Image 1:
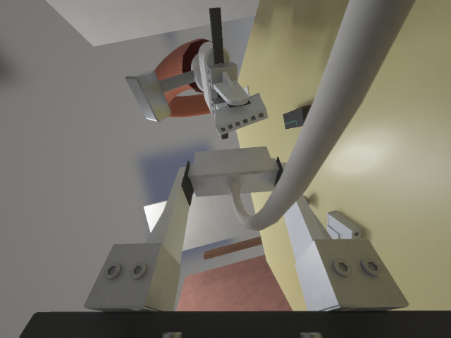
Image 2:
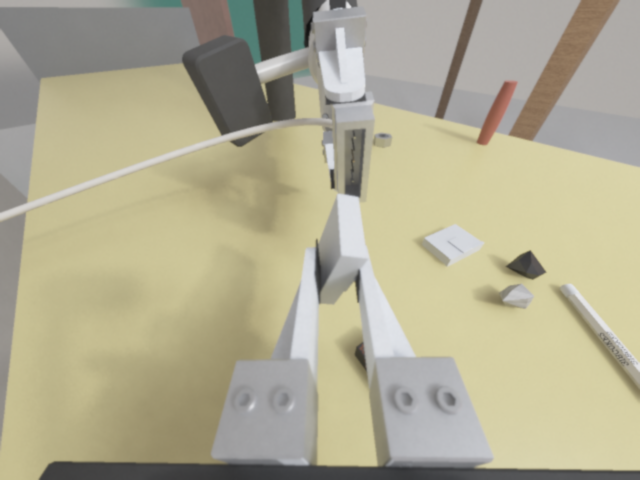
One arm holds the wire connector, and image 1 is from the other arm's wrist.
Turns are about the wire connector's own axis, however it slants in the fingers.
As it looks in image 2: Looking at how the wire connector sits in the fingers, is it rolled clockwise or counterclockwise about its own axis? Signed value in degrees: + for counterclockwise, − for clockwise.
-18
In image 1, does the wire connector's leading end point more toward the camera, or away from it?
Toward
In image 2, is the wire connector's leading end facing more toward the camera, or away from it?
Away
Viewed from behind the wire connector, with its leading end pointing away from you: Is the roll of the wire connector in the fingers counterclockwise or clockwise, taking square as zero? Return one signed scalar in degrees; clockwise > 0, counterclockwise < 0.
18
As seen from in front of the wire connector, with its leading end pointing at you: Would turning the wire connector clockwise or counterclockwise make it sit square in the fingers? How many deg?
18° clockwise
